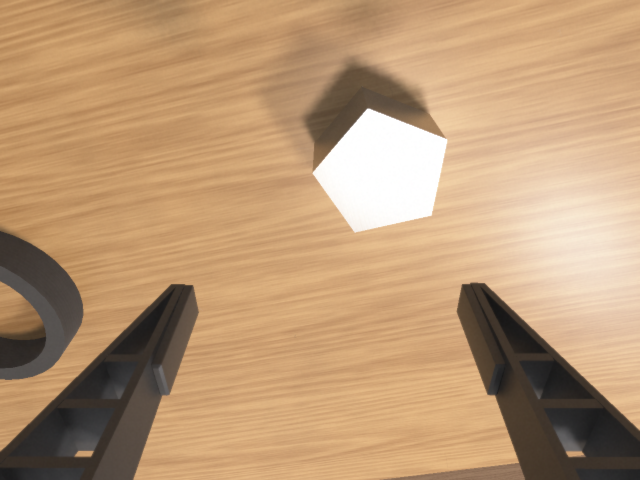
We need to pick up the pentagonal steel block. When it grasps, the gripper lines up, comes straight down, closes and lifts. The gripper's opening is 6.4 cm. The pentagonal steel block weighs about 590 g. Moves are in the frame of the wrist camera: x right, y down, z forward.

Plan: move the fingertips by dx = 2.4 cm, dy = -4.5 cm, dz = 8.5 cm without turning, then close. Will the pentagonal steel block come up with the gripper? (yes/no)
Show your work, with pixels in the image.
Open fingertips: (304, 170) and (452, 168)
Their height above the table: 3.1 cm
Way in: clear.
The fingers overlap it by 0.5 cm from their tips.
Width at the pads: 5.4 cm
Once gripped, the pads press on it head-on.
Weight: about 590 g
Center of mass: (378, 160), 0.3 cm horizontally from the middle of where it's gripped
The pads can hold that.
Answer: yes

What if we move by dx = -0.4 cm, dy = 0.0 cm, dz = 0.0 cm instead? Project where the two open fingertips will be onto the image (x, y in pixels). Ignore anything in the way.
(180, 298) and (442, 297)

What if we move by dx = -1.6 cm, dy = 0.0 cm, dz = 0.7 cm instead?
(143, 294) and (388, 293)

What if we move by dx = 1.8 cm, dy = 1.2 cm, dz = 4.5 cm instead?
(284, 315) and (471, 314)
